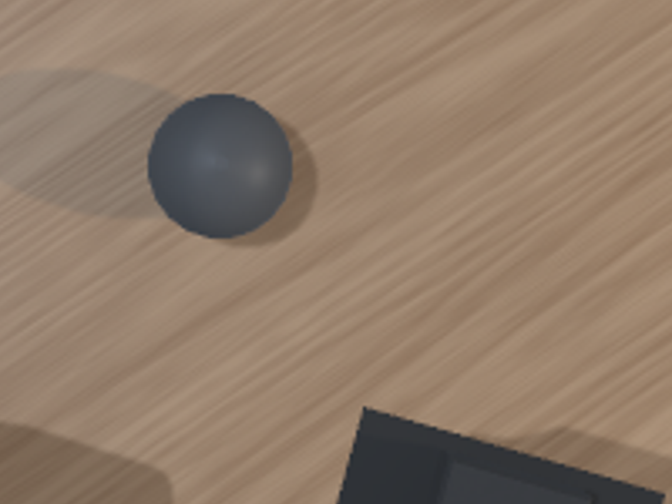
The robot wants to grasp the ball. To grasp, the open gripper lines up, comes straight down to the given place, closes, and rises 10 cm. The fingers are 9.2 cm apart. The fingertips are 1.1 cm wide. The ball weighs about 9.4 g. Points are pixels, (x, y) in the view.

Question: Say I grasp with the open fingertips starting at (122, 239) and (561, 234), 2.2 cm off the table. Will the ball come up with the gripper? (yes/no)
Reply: no
